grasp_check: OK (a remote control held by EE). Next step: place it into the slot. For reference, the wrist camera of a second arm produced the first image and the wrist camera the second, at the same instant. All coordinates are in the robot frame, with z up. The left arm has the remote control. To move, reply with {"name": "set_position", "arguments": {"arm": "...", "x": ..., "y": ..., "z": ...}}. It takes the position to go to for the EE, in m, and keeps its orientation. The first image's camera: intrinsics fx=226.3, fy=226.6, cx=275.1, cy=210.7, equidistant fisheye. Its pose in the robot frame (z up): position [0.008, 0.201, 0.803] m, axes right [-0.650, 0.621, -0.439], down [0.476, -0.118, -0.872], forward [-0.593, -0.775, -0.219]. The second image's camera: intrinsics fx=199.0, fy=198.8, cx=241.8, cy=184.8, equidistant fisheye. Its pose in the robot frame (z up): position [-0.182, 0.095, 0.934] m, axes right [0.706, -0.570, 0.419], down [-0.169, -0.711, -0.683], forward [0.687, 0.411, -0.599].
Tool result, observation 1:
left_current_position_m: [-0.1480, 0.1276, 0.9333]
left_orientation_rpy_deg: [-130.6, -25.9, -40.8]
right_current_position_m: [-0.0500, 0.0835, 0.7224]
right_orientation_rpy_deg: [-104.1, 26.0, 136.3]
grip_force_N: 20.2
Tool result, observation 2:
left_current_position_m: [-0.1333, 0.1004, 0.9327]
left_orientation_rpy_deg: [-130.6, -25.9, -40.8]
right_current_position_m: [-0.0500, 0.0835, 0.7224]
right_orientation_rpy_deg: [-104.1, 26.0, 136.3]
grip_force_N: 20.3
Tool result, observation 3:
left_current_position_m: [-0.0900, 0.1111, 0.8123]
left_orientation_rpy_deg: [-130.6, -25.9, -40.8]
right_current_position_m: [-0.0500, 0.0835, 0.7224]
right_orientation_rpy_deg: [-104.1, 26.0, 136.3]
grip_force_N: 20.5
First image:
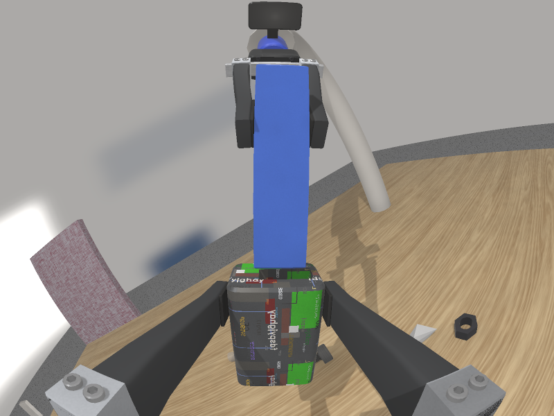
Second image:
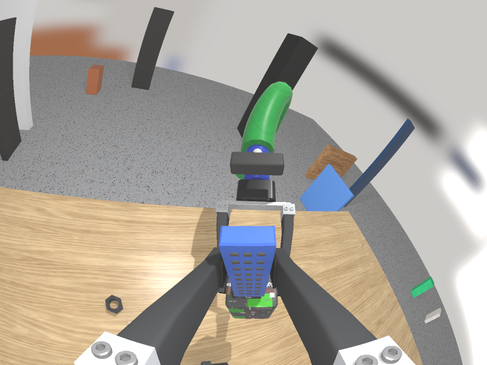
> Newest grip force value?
20.5 N

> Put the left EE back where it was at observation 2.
{"name": "set_position", "arguments": {"arm": "left", "x": -0.1333, "y": 0.1004, "z": 0.9327}}
